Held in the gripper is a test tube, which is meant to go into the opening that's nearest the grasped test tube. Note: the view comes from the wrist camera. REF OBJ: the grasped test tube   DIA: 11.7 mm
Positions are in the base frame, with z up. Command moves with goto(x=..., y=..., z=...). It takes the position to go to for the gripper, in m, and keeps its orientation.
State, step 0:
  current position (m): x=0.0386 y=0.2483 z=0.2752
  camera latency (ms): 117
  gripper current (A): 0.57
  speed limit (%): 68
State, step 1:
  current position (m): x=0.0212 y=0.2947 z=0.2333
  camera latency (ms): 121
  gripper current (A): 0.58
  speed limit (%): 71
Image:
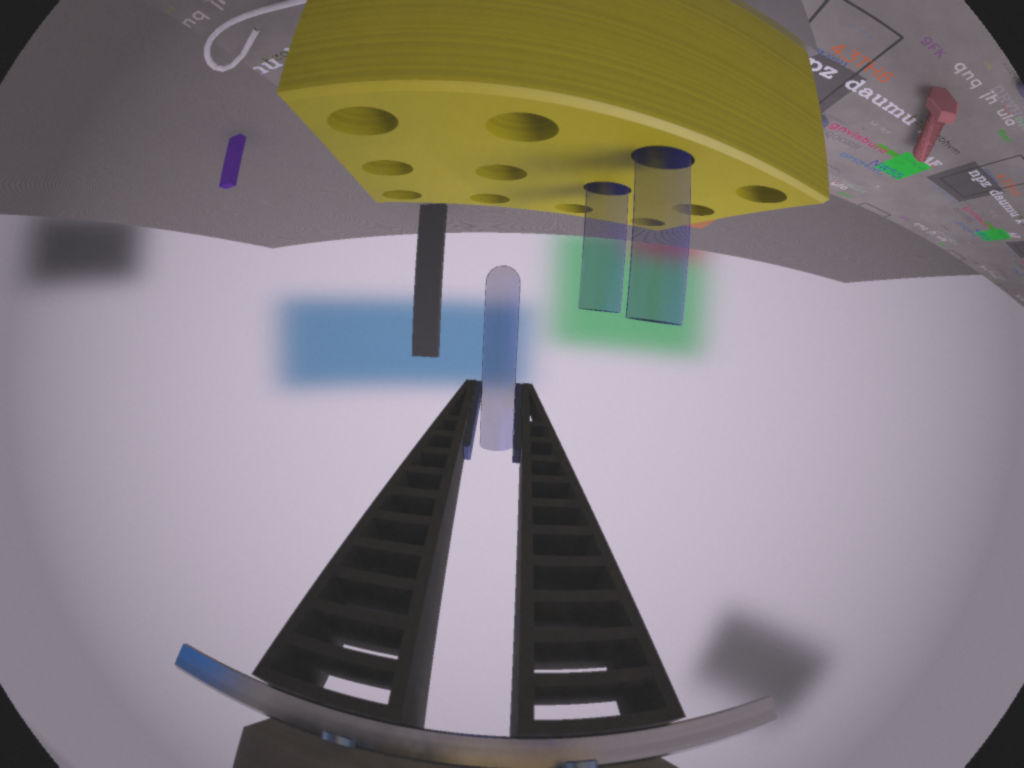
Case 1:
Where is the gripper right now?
x=0.0212 y=0.2947 z=0.2333
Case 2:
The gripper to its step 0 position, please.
goto(x=0.0386, y=0.2483, z=0.2752)
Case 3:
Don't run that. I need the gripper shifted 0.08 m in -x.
goto(x=-0.0588, y=0.2947, z=0.2333)
